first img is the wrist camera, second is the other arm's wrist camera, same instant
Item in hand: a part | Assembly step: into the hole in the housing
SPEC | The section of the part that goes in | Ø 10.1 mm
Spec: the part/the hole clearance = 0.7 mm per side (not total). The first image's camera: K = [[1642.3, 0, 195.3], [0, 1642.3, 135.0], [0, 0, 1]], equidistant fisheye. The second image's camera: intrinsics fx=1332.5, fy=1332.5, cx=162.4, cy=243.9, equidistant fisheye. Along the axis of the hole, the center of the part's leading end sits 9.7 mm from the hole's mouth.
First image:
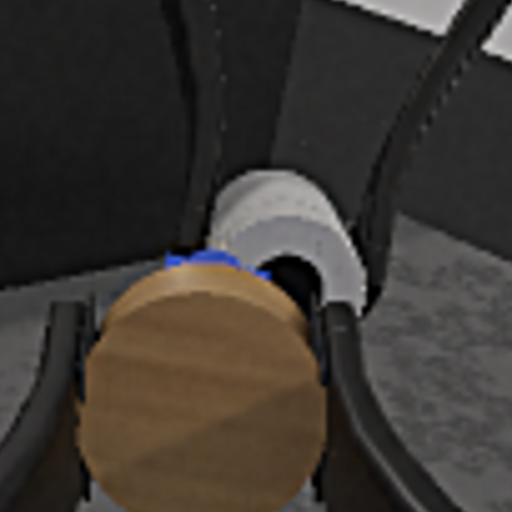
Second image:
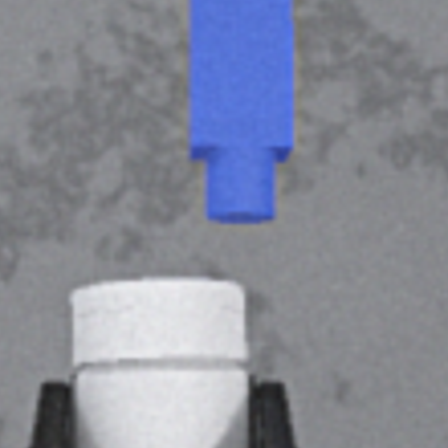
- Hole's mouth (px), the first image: (286, 291)
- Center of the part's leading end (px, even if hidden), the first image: (212, 282)
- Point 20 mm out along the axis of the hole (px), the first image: (296, 323)
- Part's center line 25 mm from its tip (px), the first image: (209, 322)
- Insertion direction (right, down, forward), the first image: [-0.01, -0.13, 0.99]
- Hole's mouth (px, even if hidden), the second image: (157, 290)
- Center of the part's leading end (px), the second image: (240, 218)
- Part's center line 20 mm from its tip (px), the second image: (240, 82)
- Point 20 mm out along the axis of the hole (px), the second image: (153, 152)
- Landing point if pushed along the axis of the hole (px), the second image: (243, 286)
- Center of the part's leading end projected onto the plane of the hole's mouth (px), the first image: (211, 268)
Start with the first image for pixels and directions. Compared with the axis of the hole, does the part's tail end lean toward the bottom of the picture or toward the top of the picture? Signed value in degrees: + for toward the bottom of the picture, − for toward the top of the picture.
-1
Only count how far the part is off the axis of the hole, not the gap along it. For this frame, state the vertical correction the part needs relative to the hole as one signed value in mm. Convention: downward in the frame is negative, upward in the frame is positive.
-4 mm
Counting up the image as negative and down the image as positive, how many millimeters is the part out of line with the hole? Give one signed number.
-4 mm
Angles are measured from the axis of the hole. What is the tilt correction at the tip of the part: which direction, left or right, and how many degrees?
Left, 2°
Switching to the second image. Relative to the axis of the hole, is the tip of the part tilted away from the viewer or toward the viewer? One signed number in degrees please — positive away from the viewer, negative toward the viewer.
0
